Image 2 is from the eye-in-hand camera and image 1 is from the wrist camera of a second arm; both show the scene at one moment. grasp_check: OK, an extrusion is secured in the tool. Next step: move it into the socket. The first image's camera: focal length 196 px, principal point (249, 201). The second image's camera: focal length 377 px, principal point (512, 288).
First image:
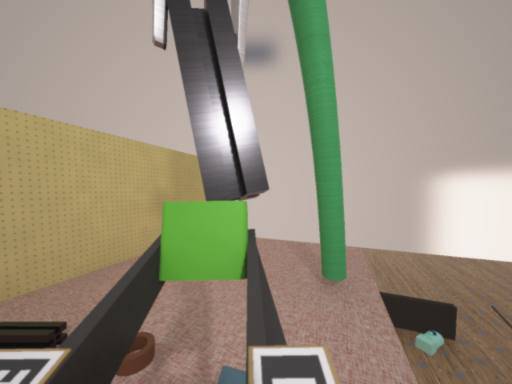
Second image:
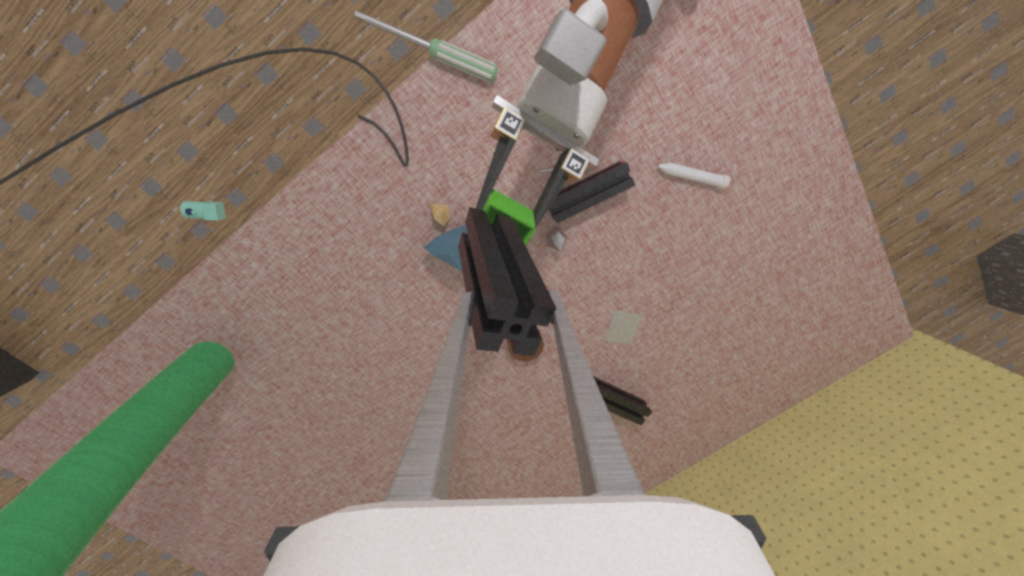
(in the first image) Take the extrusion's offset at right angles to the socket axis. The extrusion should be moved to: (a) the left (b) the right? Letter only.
a

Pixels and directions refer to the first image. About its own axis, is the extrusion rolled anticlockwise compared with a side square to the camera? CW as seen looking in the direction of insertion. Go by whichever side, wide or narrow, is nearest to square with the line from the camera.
yes

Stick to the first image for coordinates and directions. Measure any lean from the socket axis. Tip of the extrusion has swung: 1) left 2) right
2

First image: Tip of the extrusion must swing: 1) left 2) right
1

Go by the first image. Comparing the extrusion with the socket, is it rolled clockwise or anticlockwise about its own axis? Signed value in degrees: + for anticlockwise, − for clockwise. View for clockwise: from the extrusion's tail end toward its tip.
+11

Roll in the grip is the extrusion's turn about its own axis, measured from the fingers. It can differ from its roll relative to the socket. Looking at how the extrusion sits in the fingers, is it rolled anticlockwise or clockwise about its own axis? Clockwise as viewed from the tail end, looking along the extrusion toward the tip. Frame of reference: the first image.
clockwise

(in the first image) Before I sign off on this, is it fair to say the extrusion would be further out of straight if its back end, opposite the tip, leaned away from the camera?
No

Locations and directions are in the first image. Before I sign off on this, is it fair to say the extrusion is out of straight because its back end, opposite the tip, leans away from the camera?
No

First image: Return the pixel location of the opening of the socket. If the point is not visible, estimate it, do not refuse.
(212, 206)

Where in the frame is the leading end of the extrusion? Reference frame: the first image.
(235, 199)

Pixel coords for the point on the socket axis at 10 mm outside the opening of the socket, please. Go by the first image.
(212, 187)

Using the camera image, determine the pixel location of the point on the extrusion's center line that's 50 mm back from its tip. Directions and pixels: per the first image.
(216, 111)

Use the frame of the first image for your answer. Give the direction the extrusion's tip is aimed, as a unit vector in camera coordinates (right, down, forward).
[0.21, 0.98, -0.08]

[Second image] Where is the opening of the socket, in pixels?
(500, 237)

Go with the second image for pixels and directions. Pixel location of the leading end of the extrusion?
(484, 231)

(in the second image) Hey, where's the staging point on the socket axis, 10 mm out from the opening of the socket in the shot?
(499, 243)

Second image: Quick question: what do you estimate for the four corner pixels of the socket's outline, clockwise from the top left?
(490, 208), (531, 230), (508, 265), (469, 245)

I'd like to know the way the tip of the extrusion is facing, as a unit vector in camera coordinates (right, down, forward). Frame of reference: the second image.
[-0.20, -0.55, 0.81]

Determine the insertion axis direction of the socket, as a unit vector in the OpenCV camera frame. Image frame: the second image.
[0.01, -0.53, 0.85]

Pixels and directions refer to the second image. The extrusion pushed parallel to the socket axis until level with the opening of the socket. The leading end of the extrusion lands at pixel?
(484, 229)

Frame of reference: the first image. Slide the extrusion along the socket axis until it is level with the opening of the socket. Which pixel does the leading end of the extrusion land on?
(235, 206)
